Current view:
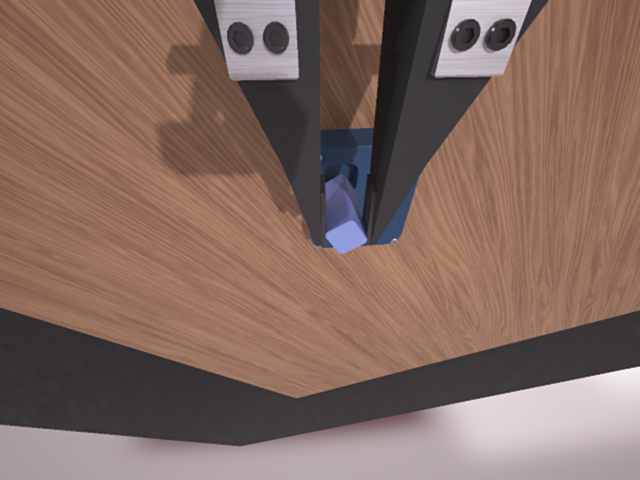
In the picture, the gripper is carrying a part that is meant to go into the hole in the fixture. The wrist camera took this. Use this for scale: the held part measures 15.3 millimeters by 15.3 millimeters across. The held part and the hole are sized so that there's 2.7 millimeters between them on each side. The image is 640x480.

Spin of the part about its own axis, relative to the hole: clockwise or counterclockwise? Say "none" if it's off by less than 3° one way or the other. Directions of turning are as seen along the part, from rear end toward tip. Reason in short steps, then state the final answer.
Across its tip, its midline runs from [327, 195] to [348, 183]
Matched to the hole, that would run from [325, 189] to [350, 188]
So it's rolled about 32° counterclockwise
Final answer: Counterclockwise
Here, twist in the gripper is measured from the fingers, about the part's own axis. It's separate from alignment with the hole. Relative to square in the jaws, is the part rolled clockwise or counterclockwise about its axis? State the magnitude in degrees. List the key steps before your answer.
Across its tip, its midline runs from [327, 195] to [348, 183]
Square in the fingers, that would run from [325, 189] to [350, 188]
So it's rolled about 32° counterclockwise
Final answer: Counterclockwise, 32°
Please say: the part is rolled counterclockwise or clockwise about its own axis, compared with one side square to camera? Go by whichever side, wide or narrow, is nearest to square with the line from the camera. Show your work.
Across its tip, its midline runs from [327, 195] to [348, 183]
Square to the camera, that would run from [326, 191] to [350, 187]
So it's rolled about 22° counterclockwise
Final answer: Counterclockwise
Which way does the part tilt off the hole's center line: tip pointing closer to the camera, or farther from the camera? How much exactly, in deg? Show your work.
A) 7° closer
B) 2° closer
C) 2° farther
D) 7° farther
Tip at [338, 189]
30 mm back along its center line: [343, 219]
If it were straight, that would be at [345, 224]
The difference has a component of 5.3 px closer to the camera
At about 1.45 px/mm, that's 5.3 / 1.45 = 3.7 mm
Its rear end leans asin(3.7 / 30) = 7° that way, so its tip points farther from the camera
Final answer: D
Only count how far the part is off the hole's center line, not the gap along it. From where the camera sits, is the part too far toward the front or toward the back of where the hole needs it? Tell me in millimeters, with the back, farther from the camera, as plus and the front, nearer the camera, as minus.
-5.2 mm
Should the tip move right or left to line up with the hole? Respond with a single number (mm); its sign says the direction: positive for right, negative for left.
3.1
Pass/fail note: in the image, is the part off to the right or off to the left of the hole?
Off to the left
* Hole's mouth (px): [341, 179]
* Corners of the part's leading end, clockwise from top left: [321, 186], [342, 173], [354, 192], [333, 203]
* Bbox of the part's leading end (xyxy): [321, 173, 354, 203]
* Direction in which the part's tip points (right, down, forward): [-0.03, -0.64, 0.77]
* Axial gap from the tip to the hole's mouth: 15.9 mm
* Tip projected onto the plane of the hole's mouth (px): [335, 173]
